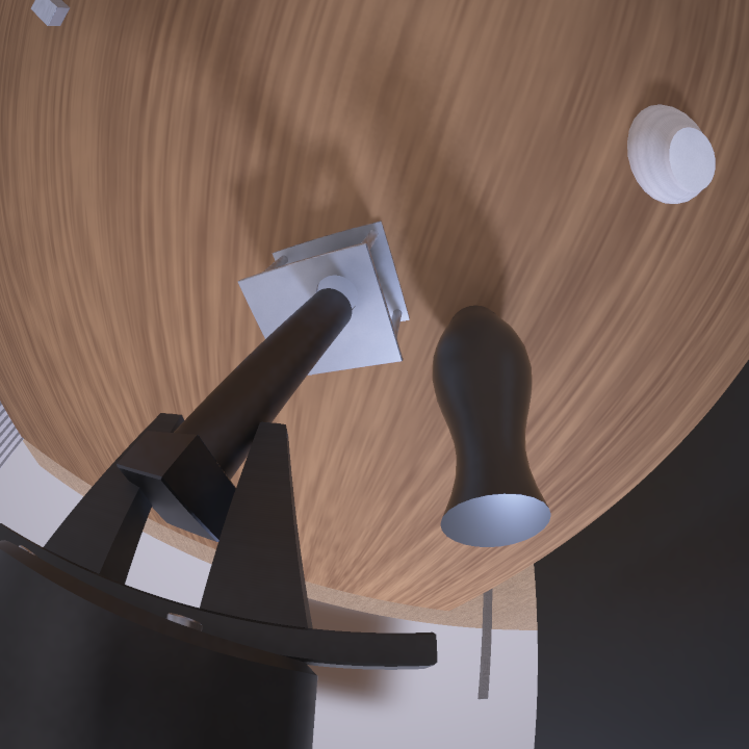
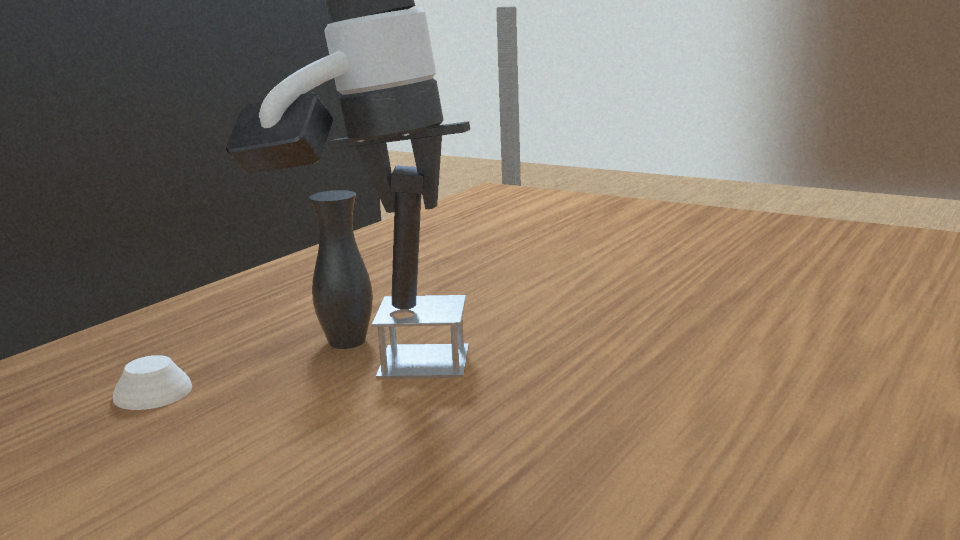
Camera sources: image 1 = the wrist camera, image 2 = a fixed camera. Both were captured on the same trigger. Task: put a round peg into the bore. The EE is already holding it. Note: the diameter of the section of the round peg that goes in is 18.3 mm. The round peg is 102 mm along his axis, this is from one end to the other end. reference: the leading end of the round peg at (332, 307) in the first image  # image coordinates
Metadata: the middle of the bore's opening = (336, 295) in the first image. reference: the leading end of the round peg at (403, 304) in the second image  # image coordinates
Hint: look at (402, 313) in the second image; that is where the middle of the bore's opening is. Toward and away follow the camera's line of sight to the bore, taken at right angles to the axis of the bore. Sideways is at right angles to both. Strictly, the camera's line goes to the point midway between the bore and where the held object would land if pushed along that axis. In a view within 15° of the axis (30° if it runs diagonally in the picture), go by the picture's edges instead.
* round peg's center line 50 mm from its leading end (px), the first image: (270, 374)
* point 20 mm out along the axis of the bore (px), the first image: (323, 317)
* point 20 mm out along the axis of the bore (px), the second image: (400, 288)
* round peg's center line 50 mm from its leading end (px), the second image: (406, 240)
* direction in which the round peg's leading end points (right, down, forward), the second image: [-0.07, 0.92, 0.40]
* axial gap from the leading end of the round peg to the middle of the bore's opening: 0.0060 m
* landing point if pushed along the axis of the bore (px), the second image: (404, 312)
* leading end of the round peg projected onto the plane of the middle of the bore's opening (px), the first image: (335, 301)
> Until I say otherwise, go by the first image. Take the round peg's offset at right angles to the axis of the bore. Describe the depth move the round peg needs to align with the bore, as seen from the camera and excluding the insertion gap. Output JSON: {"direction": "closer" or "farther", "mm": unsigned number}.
{"direction": "closer", "mm": 2.8}
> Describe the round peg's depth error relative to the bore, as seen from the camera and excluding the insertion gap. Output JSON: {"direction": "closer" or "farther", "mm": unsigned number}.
{"direction": "farther", "mm": 2.8}
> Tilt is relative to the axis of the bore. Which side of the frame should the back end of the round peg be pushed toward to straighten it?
Right
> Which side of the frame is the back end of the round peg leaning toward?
Left
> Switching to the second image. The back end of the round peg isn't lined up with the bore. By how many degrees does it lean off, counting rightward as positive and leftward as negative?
+6°
